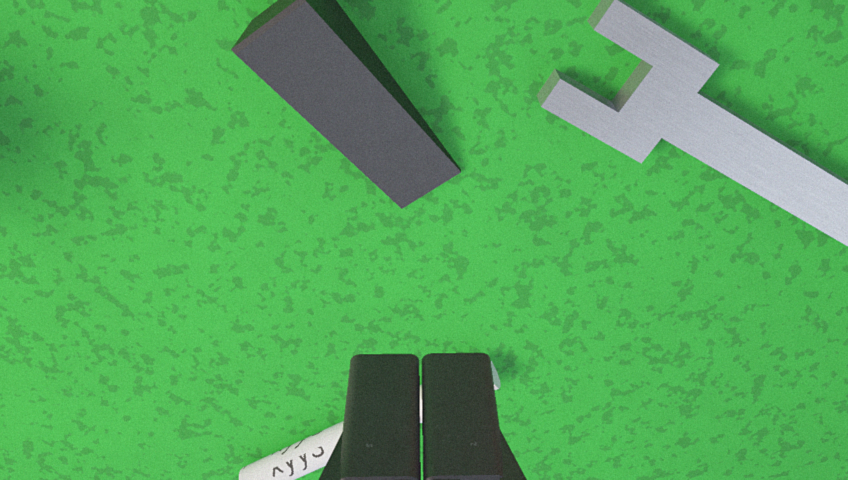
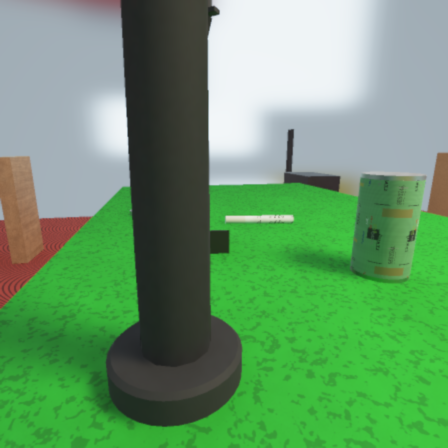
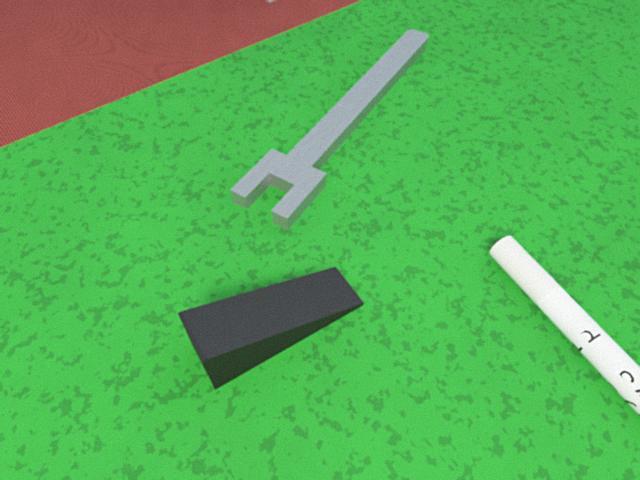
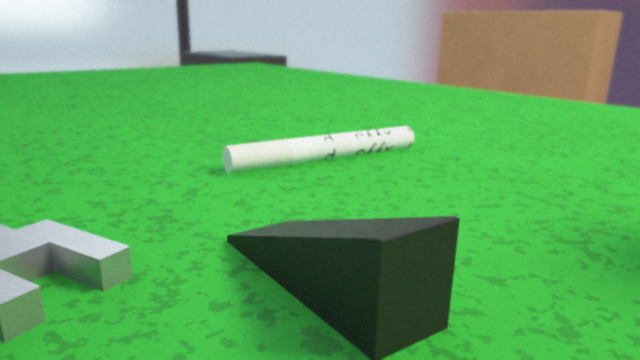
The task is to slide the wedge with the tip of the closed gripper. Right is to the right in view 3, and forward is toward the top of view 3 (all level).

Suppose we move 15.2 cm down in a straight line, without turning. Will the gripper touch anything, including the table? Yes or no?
No
